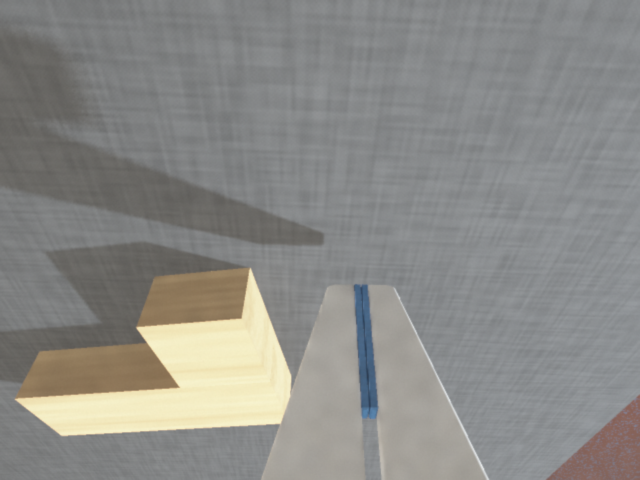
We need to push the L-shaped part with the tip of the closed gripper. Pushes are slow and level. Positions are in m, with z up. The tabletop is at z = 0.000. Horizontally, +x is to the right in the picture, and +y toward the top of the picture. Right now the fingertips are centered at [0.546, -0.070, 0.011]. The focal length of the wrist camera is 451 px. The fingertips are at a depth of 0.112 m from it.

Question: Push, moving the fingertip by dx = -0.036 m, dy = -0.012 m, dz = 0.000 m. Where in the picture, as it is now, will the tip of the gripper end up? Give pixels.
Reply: [221, 317]

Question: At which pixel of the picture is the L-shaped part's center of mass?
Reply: [175, 373]

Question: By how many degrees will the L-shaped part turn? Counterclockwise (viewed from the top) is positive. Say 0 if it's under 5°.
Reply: 14
